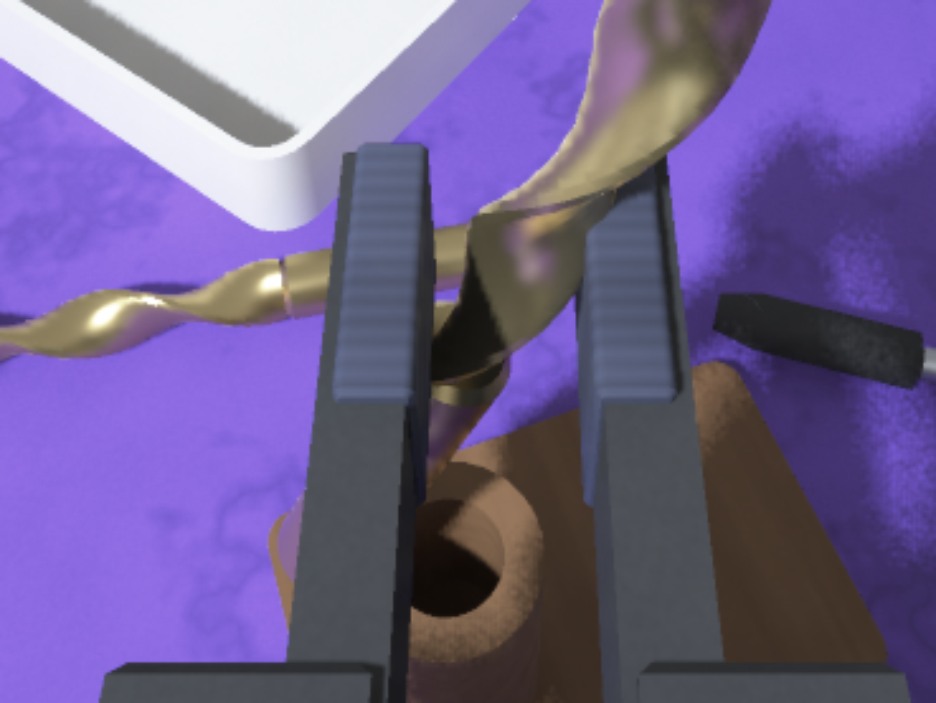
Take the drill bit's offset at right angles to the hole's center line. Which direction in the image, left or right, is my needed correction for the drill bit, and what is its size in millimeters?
Right, 13.9 mm
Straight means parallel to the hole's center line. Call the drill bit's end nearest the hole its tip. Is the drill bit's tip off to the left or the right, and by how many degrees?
The left, 22°
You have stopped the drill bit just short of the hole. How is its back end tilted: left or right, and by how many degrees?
Right, 22°
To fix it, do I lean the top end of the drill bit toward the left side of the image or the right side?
Left side
